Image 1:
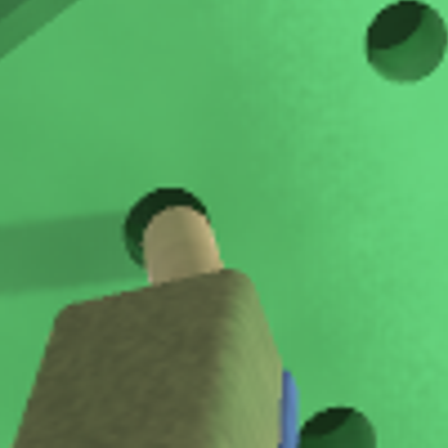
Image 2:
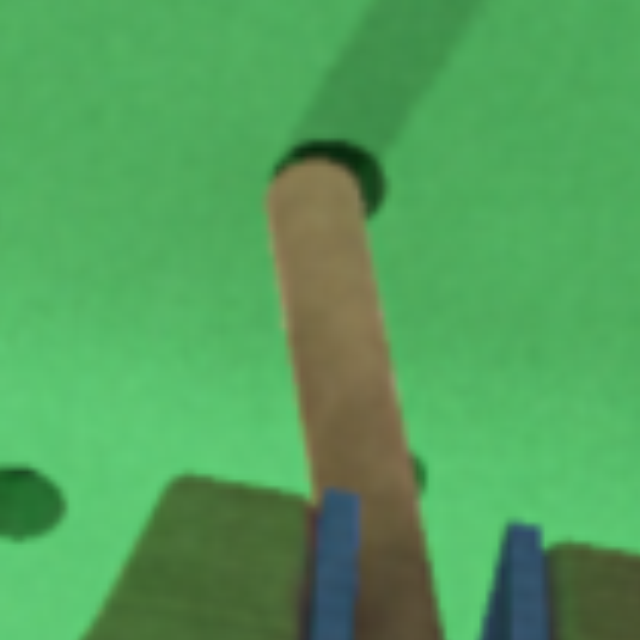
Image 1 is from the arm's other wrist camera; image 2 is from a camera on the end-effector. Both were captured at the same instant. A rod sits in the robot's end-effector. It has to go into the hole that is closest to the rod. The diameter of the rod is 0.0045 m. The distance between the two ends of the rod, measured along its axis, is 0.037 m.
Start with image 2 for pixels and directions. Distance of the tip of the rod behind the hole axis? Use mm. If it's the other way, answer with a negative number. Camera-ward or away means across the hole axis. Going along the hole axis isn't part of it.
0.3
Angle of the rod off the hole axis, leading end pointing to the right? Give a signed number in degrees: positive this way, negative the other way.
-8.5
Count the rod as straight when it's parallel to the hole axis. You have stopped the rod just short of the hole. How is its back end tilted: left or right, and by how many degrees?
Right, 8.5°
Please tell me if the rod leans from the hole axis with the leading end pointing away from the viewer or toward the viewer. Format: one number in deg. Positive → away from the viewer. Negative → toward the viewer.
-1.4
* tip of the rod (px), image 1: (177, 242)
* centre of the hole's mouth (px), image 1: (166, 230)
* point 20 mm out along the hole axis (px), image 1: (223, 444)
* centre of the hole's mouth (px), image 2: (329, 186)
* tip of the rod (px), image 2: (311, 195)
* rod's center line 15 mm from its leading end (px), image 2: (350, 413)
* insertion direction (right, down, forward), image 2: [0.02, -0.70, 0.72]
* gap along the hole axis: 0.4 mm
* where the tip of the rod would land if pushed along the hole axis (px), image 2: (312, 190)
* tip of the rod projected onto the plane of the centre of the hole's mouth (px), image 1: (176, 238)
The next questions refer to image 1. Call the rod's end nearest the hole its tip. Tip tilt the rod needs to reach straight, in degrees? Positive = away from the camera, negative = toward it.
-8.6°
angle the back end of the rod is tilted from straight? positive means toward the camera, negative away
+8.6°
